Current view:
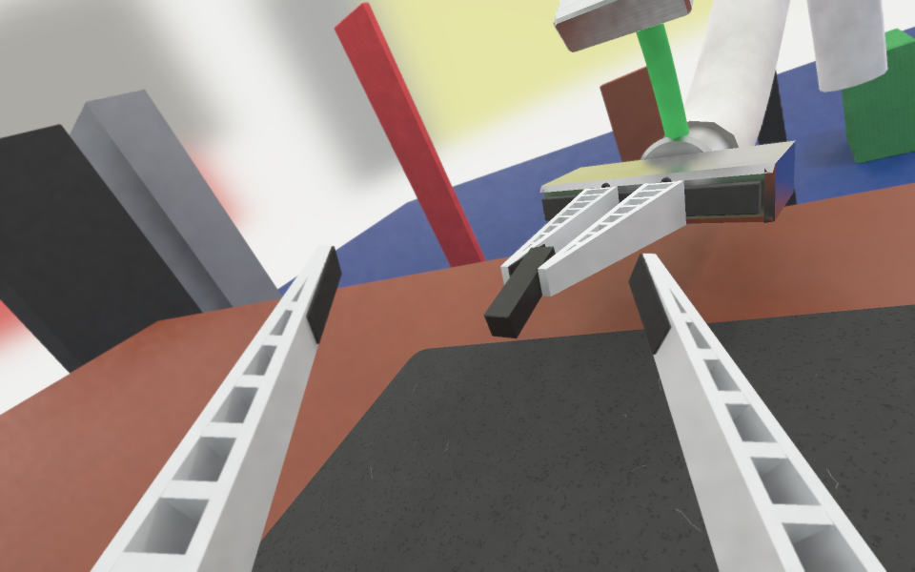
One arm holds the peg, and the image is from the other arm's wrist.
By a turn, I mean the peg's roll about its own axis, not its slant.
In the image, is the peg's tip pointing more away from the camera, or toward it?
toward
